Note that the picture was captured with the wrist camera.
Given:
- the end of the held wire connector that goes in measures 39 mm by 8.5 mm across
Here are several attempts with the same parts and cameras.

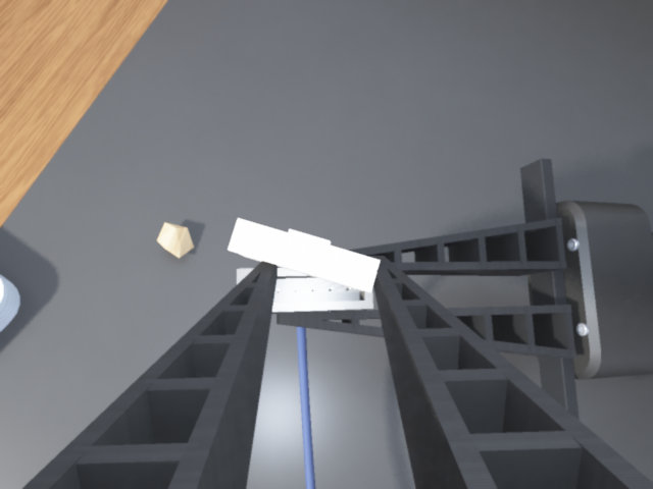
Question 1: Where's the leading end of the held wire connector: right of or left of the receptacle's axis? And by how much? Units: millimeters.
Right, 0.3 mm
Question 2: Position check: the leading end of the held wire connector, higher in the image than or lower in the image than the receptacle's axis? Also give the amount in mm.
Higher, 8.5 mm
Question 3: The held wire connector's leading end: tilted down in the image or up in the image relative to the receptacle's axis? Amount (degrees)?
Up, 4°
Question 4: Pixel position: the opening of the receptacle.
(305, 288)
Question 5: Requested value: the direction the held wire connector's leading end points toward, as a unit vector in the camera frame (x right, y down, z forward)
[0.00, 0.10, 1.00]

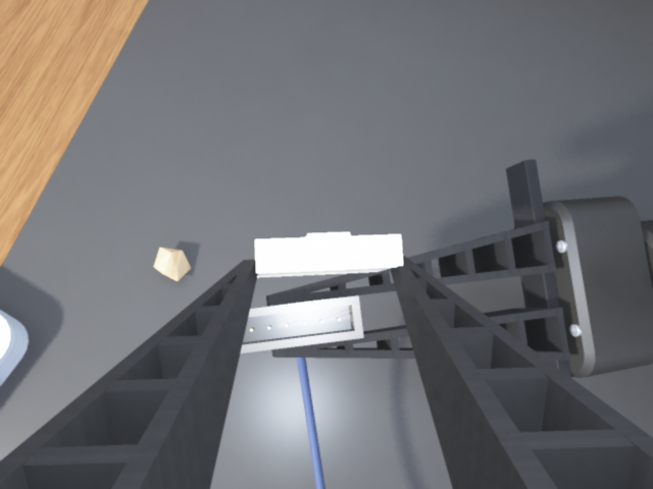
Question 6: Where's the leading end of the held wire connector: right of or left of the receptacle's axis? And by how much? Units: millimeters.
Right, 6.8 mm
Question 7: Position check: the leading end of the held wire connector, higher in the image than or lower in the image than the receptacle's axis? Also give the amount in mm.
Higher, 20.7 mm
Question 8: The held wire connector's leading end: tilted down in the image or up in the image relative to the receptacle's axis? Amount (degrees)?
Down, 1°
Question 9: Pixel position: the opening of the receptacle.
(295, 324)
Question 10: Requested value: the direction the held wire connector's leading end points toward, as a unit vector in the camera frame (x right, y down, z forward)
[-0.15, 0.12, 0.98]

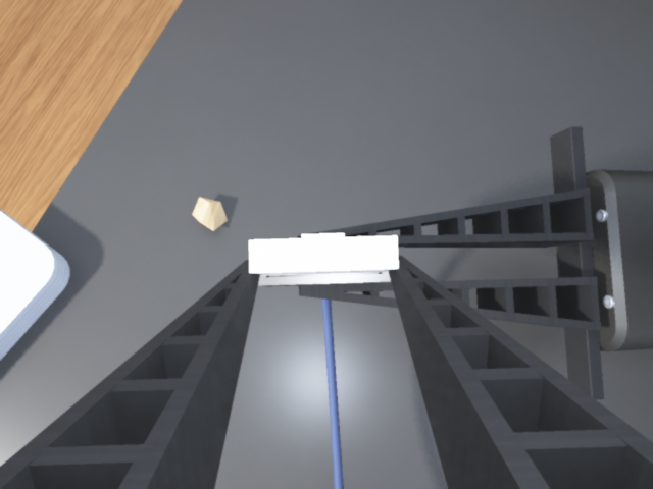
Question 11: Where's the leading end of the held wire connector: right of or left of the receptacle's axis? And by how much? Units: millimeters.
0.0 mm
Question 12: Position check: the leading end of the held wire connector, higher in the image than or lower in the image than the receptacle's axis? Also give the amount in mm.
0.0 mm
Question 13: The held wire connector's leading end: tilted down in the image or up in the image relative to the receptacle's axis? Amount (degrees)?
0°
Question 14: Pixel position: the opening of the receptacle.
(323, 262)
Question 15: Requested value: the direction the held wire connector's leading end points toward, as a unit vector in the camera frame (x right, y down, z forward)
[0.00, 0.10, 1.00]

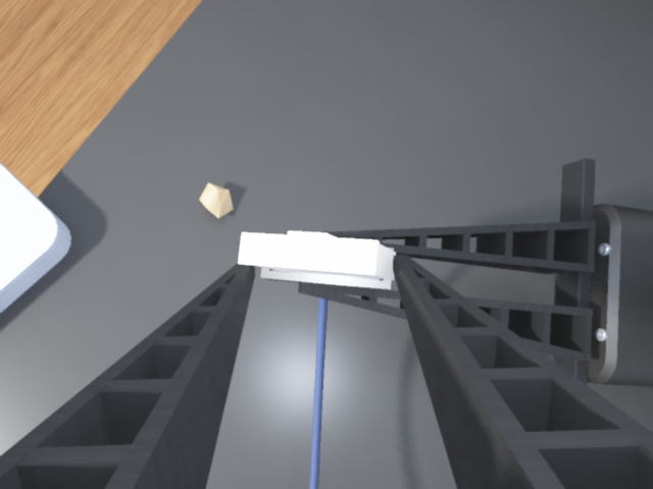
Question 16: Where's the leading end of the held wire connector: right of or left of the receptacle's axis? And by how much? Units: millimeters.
Right, 2.4 mm
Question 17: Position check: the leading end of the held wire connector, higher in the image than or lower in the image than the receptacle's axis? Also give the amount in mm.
Lower, 0.4 mm
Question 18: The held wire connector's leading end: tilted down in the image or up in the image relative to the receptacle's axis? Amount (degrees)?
Down, 2°
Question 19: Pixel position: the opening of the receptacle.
(327, 262)
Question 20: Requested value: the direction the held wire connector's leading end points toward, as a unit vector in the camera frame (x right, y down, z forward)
[0.34, 0.13, 0.93]

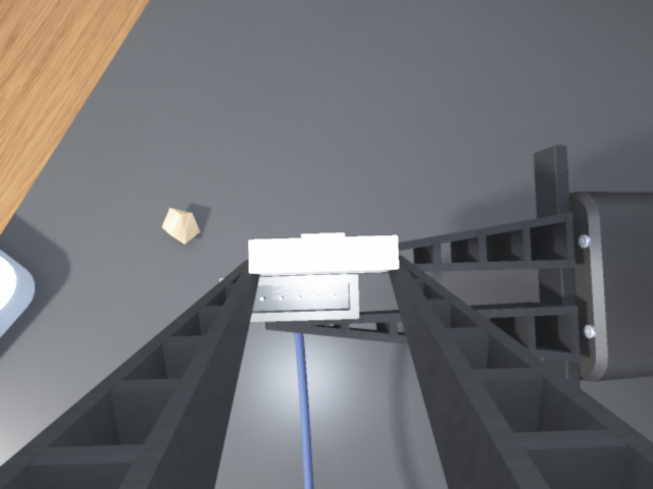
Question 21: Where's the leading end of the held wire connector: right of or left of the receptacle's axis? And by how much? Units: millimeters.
Right, 11.1 mm
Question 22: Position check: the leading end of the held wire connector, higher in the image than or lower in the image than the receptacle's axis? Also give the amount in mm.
Higher, 12.2 mm
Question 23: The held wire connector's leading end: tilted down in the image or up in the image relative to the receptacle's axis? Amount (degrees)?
Down, 2°
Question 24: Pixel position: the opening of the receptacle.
(289, 298)
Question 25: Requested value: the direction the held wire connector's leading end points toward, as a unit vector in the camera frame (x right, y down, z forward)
[0.00, 0.10, 1.00]

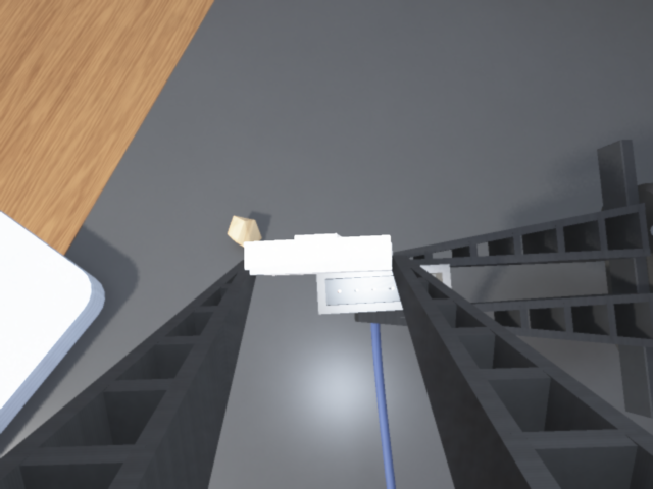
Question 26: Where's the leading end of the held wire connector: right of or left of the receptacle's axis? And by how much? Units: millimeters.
Left, 17.7 mm
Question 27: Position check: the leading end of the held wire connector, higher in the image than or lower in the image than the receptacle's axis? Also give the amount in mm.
Higher, 9.2 mm
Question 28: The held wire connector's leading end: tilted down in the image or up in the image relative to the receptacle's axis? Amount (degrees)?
Up, 1°
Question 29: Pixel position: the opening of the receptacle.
(384, 288)
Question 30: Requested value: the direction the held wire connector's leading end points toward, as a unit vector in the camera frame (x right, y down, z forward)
[0.17, 0.08, 0.98]
